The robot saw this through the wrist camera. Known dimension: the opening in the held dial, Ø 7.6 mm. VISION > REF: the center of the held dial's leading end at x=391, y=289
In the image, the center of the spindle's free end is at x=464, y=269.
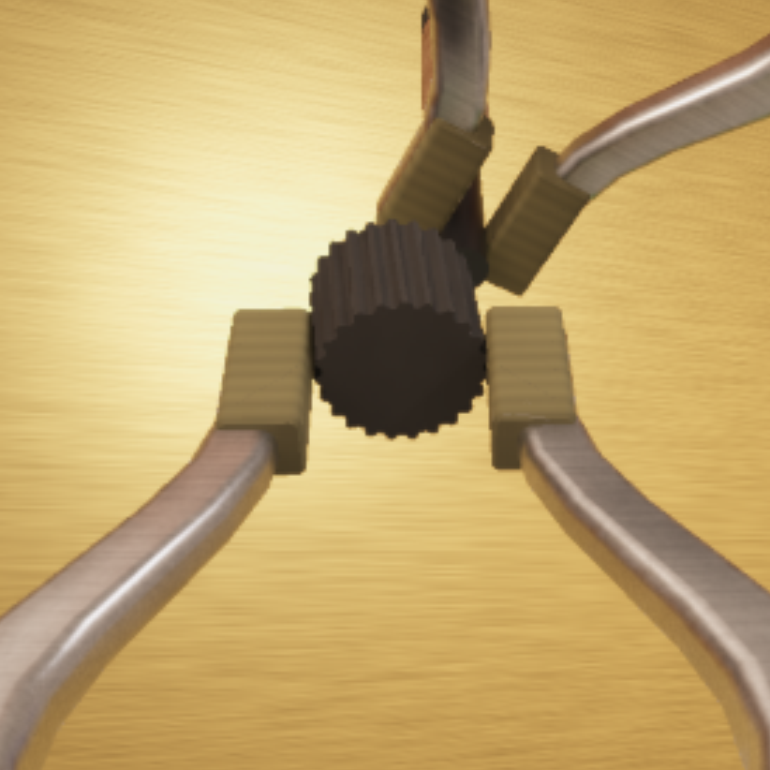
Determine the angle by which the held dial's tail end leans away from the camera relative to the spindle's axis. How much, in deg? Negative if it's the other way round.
6
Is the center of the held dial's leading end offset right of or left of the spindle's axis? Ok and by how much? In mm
left, 10.2 mm
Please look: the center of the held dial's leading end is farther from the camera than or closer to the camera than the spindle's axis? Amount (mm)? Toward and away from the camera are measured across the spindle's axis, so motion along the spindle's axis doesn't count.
closer, 10.0 mm
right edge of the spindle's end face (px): x=488, y=269
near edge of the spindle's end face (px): x=464, y=247
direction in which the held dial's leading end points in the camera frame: [-0.16, -0.68, 0.71]
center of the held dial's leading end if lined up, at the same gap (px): x=469, y=354
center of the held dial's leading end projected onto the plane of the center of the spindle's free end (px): x=393, y=208
